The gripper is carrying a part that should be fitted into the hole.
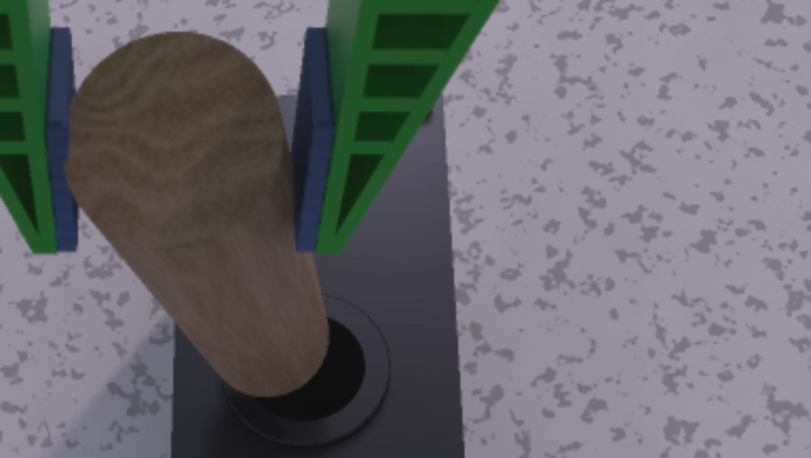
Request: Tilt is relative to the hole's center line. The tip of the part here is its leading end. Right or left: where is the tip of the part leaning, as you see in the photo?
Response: right
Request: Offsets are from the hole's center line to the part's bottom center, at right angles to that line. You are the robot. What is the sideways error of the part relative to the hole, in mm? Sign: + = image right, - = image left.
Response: -6.8 mm
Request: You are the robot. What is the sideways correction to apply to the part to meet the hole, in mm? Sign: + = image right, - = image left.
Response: +6.8 mm
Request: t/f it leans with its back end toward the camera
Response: true
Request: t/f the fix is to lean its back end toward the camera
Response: false
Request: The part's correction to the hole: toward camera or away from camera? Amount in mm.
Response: Toward camera, 1.0 mm.
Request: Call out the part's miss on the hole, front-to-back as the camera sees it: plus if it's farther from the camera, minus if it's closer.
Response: +1.0 mm
